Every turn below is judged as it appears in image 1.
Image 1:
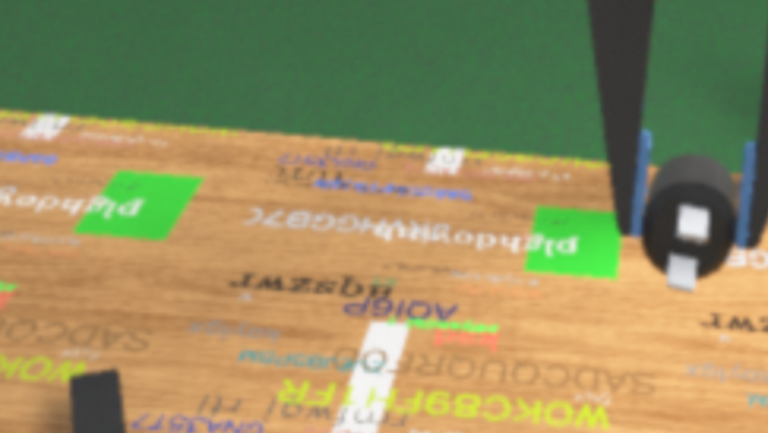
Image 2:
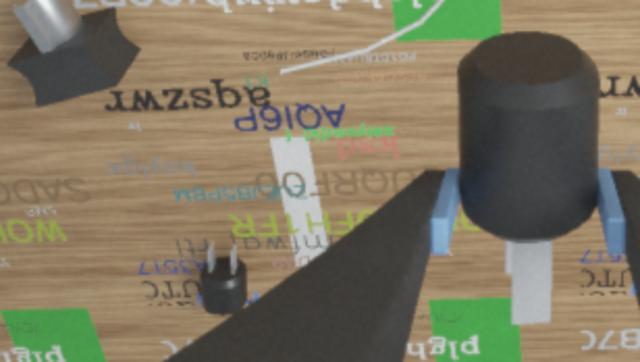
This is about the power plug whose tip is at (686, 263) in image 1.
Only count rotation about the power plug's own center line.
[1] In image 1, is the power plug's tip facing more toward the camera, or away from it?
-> Toward
